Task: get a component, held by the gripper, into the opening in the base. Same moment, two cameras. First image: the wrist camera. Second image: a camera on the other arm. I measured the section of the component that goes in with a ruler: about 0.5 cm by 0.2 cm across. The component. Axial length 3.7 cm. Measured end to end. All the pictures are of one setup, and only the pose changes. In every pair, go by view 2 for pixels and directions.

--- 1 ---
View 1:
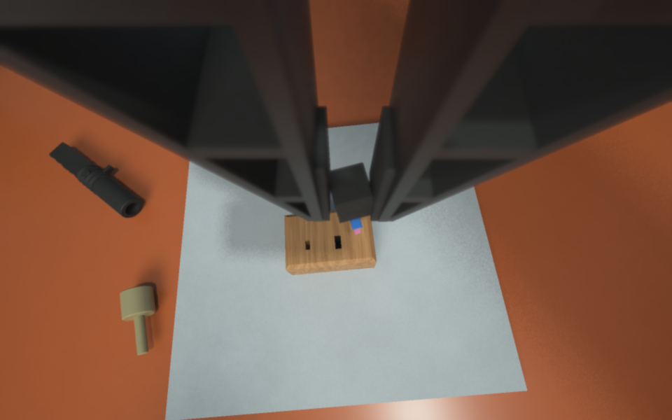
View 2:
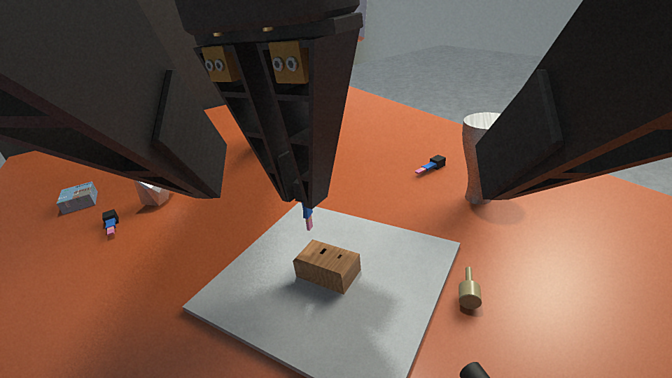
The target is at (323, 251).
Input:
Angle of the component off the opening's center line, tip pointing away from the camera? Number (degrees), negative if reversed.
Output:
+2

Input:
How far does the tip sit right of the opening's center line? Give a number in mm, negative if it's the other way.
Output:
-6.1

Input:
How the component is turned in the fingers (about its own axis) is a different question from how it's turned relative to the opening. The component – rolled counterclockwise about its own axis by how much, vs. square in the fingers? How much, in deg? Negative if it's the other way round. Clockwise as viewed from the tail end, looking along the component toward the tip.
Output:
+14

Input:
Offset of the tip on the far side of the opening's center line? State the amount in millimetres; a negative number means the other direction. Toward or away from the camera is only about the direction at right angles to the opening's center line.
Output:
+4.5

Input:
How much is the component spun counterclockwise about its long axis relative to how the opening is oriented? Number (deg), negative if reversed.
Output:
+8

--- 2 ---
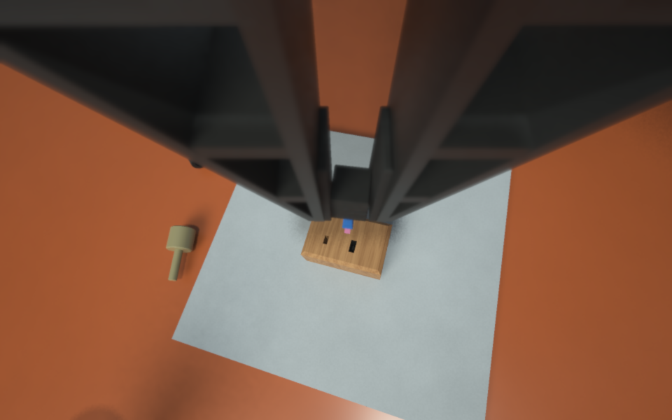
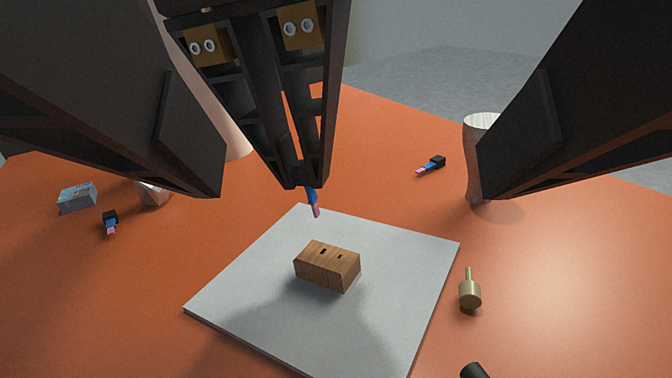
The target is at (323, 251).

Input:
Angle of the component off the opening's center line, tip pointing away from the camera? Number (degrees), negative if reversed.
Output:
-3

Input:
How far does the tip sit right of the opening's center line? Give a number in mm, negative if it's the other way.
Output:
-0.1

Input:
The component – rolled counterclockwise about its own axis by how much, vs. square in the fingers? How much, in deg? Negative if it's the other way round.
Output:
-7

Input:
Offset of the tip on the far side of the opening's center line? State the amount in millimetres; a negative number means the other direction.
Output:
+0.1

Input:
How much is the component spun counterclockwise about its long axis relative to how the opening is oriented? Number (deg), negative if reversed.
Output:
+8

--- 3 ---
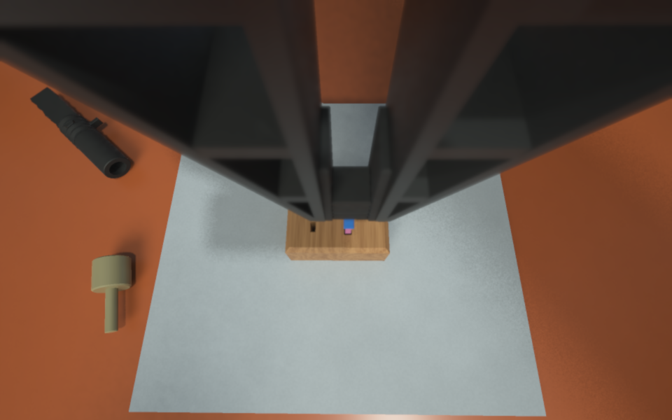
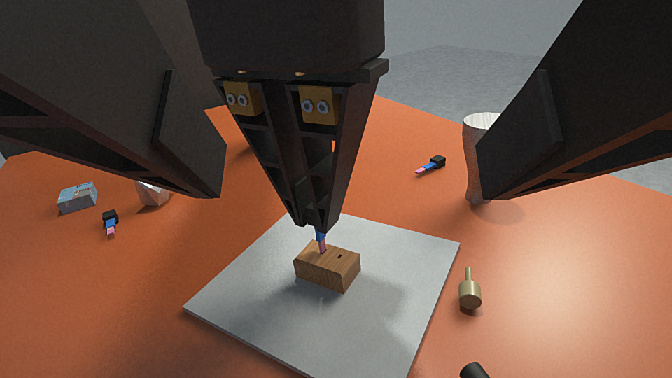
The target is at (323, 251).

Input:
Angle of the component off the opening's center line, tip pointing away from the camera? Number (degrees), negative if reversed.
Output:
0

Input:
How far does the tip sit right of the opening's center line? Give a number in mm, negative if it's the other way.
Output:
0.0

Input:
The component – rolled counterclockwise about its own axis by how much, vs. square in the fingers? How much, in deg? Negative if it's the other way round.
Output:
0

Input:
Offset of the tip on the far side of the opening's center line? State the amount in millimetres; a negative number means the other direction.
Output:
0.0

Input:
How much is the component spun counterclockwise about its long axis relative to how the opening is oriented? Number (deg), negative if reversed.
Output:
0

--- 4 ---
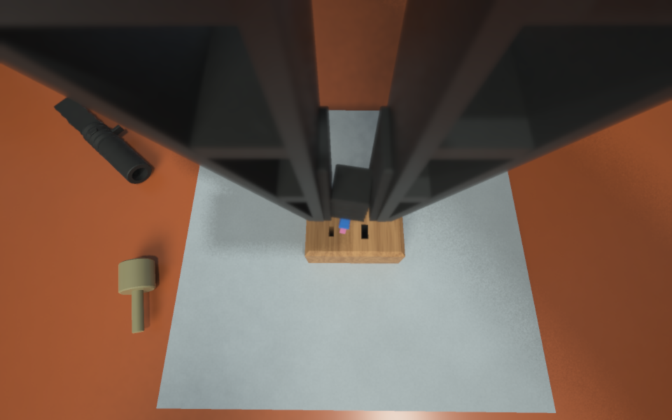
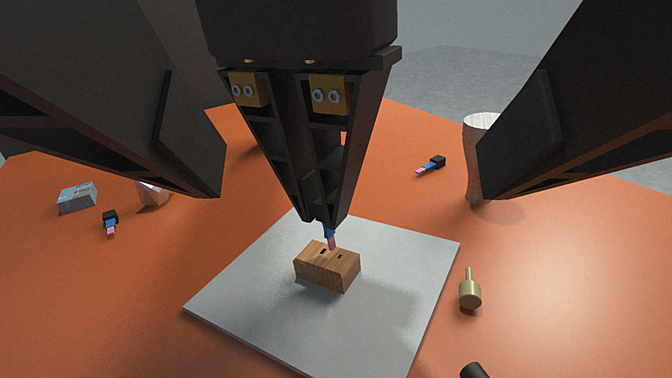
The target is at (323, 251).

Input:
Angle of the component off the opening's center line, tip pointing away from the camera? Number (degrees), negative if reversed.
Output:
-2

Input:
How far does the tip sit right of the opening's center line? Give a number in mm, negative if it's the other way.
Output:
+6.5

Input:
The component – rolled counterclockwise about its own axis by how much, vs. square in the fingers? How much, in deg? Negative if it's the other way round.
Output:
-8

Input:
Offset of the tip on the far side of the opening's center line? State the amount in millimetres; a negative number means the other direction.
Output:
-5.1

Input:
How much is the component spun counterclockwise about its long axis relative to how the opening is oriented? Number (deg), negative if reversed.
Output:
-8

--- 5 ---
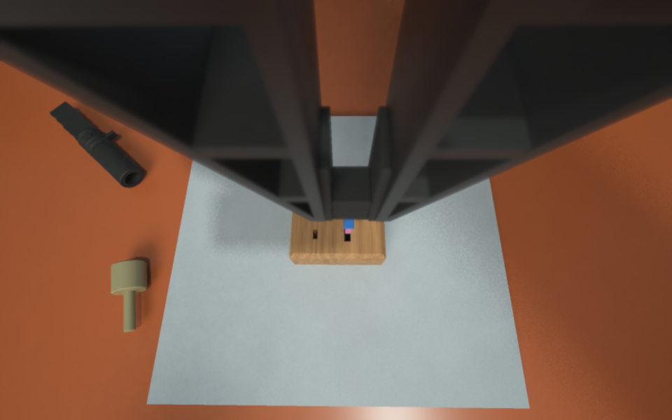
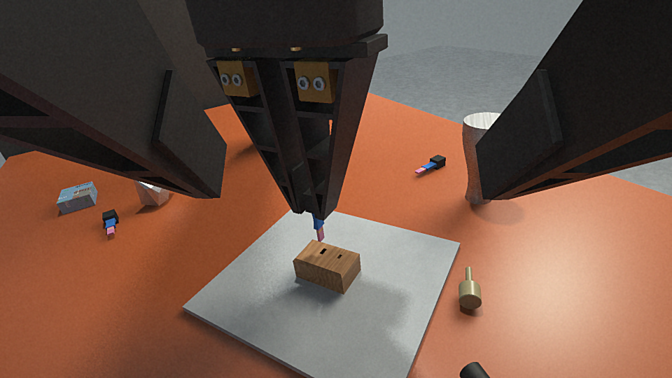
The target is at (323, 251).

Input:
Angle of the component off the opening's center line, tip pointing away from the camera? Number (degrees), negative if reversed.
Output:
0

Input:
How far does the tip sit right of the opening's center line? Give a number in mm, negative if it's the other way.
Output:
0.0

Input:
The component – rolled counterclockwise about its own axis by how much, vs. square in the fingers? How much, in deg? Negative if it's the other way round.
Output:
0

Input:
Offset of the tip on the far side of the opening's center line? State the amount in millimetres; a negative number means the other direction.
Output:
0.0

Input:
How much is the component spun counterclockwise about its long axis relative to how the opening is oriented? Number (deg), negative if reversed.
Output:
0
